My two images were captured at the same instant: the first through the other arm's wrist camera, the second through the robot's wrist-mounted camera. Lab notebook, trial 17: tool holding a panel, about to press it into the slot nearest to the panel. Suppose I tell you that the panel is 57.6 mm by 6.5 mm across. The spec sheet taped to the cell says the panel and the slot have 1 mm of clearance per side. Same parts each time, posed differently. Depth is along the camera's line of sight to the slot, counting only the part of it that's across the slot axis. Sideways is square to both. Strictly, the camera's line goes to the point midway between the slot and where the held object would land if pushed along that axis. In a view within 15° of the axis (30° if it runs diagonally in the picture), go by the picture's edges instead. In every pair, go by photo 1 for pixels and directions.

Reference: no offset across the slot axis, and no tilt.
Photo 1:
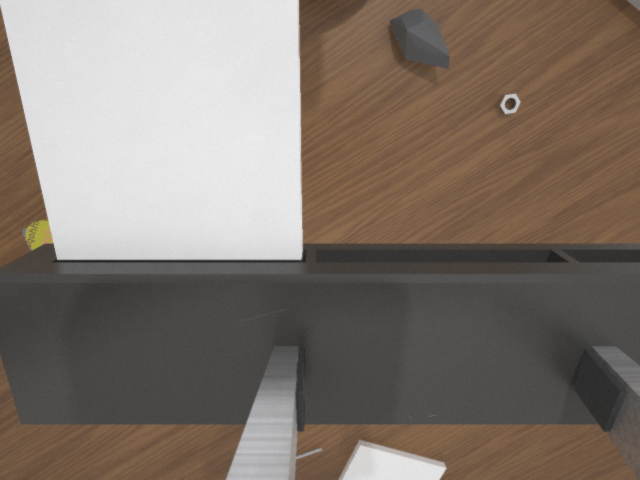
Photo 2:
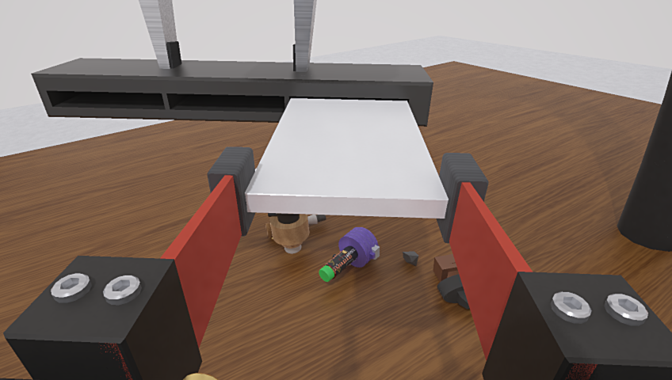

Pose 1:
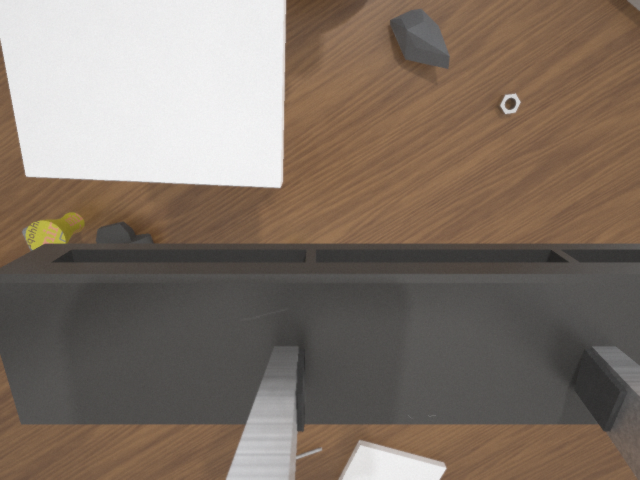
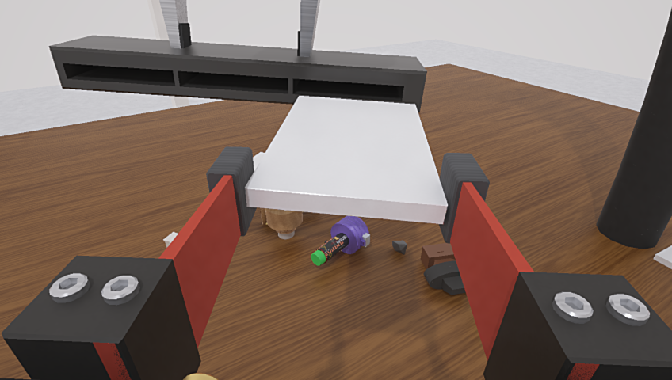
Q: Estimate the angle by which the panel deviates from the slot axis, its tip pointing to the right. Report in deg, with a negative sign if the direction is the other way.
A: -3
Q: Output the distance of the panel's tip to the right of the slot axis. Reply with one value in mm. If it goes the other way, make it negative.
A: -3.4
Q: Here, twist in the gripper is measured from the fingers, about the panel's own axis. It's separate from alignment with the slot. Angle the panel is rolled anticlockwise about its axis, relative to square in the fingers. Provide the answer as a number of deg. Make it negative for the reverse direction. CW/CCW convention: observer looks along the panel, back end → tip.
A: -2
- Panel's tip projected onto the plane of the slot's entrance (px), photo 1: [168, 251]
